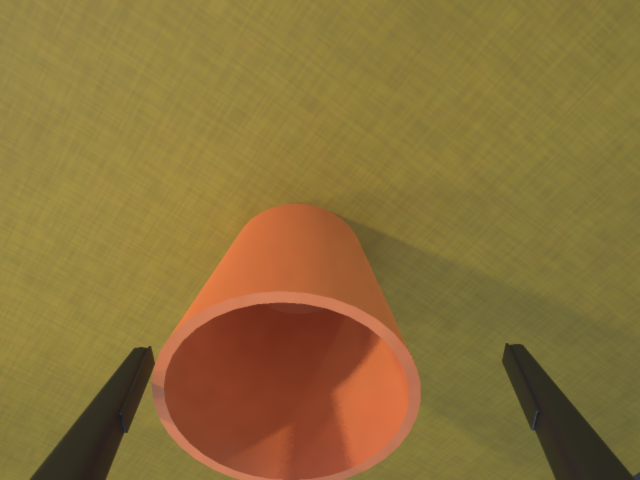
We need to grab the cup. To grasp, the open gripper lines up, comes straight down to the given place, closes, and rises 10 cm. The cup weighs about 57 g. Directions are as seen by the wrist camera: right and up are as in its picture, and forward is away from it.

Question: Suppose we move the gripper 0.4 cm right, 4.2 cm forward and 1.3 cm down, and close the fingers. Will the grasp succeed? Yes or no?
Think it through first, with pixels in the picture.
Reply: Open fingertips: [197, 364] and [475, 362]
Their height above the table: 3.4 cm
Way in: clear.
The fingers overlap it by 4.3 cm from their tips.
They meet a corner or a slope.
That's too steep for friction to hold.
Answer: No

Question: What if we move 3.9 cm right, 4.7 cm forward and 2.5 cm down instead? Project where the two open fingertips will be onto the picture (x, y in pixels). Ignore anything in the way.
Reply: [289, 392] and [560, 390]

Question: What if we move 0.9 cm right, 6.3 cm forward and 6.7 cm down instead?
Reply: [221, 477] and [473, 476]
